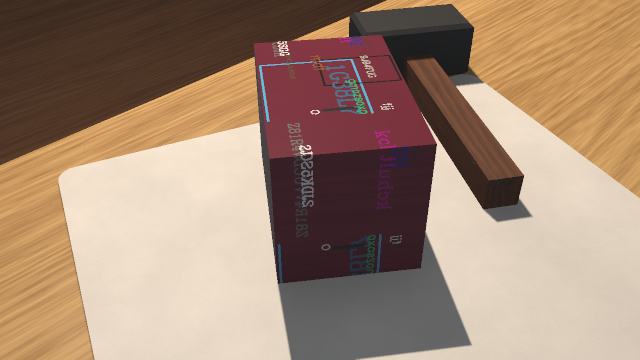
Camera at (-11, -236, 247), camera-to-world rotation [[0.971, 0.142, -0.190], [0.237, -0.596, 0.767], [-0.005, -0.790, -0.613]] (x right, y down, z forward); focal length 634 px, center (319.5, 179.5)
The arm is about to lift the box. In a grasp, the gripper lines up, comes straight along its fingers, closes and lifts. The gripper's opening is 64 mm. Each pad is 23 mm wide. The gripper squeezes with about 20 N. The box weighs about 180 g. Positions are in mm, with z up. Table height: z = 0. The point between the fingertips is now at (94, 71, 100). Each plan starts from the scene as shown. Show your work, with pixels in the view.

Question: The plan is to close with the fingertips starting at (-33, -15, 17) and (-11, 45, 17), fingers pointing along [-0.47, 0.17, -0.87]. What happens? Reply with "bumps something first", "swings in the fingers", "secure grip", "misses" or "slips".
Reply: Open fingertips: (384, 272) and (439, 203)
Their height above the table: 17 mm
Way in: clear.
The fingers overlap it by 34 mm from their tips.
They meet a corner or a slope.
That's too steep for friction to hold.
Answer: slips

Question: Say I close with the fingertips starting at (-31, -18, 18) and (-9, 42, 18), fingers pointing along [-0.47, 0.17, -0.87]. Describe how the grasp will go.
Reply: Open fingertips: (388, 277) and (443, 206)
Their height above the table: 18 mm
Way in: clear.
The fingers overlap it by 26 mm from their tips.
They meet a corner or a slope.
That's too steep for friction to hold.
Answer: It slips out as the fingers close.
